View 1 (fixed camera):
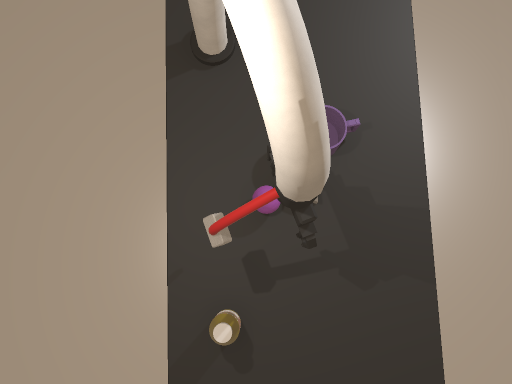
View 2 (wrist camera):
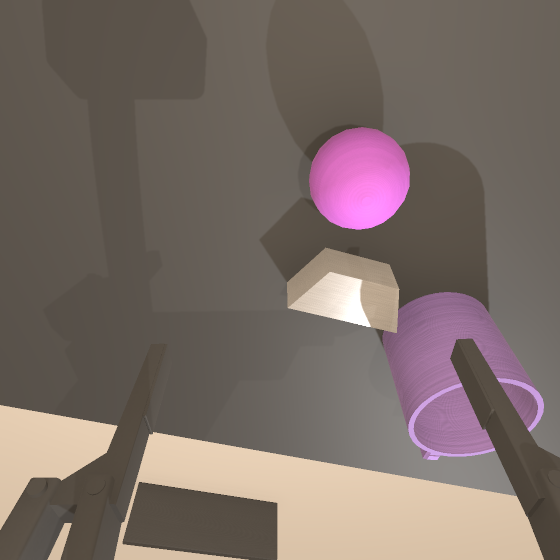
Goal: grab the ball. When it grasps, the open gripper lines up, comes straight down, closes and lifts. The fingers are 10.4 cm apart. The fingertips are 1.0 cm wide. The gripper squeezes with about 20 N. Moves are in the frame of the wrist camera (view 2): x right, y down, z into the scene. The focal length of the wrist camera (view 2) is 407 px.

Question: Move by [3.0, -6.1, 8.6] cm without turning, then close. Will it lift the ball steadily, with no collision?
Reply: No

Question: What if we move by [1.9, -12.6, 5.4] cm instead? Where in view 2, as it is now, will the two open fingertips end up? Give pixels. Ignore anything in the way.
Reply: [237, 82] and [445, 78]

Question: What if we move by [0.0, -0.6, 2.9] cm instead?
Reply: [187, 328] and [424, 324]

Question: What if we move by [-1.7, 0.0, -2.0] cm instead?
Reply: [100, 364] and [426, 359]

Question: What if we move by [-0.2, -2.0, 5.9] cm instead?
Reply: [197, 293] and [400, 289]

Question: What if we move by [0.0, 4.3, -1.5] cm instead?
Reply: [158, 489] and [471, 485]

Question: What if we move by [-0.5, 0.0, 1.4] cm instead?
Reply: [167, 346] and [425, 342]

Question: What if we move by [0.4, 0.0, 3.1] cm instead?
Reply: [198, 341] and [432, 337]
